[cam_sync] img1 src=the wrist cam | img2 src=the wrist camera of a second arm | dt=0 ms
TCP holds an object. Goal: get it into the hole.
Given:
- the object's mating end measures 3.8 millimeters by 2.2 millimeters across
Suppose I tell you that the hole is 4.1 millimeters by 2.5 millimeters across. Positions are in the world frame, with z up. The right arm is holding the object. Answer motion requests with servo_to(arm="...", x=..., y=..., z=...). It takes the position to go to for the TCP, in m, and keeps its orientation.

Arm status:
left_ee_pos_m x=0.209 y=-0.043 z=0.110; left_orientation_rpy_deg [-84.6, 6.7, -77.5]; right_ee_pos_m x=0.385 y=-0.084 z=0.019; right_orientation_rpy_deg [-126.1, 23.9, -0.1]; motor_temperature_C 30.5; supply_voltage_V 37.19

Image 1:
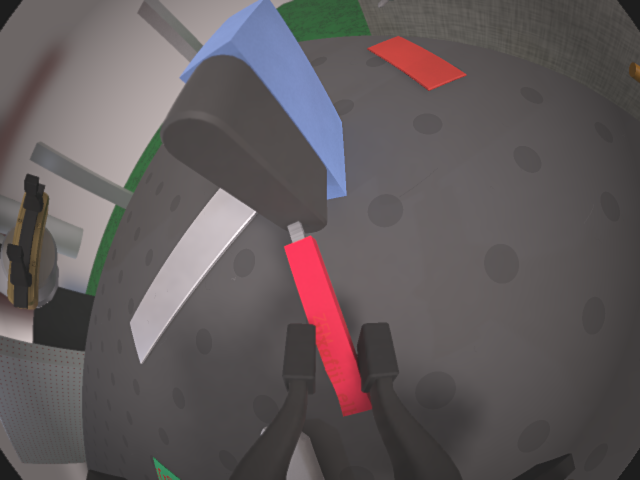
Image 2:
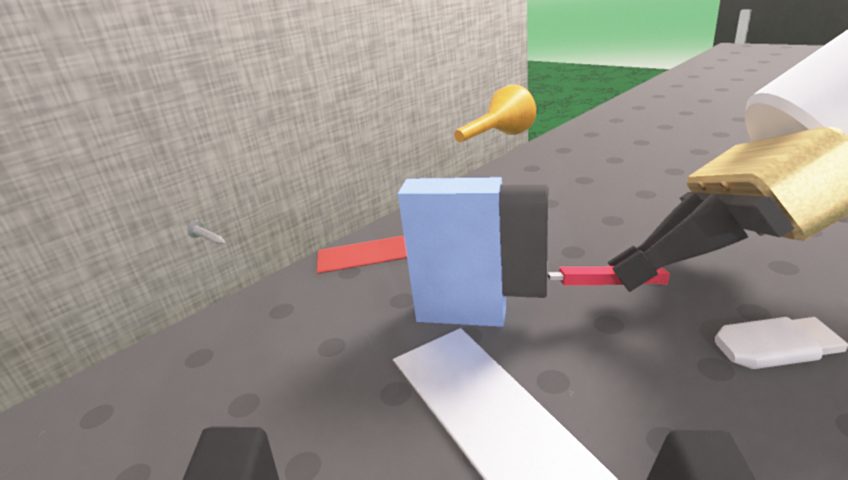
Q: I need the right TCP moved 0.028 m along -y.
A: servo_to(arm="right", x=0.385, y=-0.112, z=0.019)
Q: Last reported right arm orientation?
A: [-126.1, 23.9, -0.1]
